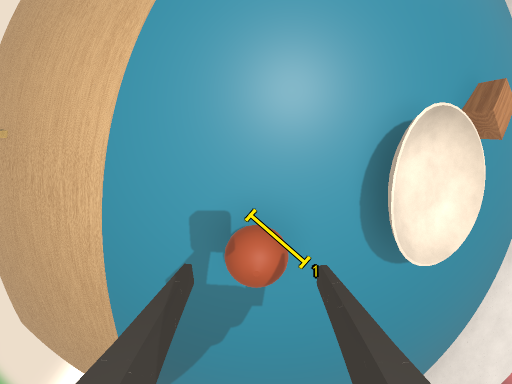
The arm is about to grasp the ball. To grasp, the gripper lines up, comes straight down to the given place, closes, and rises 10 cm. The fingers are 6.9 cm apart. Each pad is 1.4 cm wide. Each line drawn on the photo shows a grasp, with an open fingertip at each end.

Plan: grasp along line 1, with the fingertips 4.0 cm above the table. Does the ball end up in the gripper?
No.
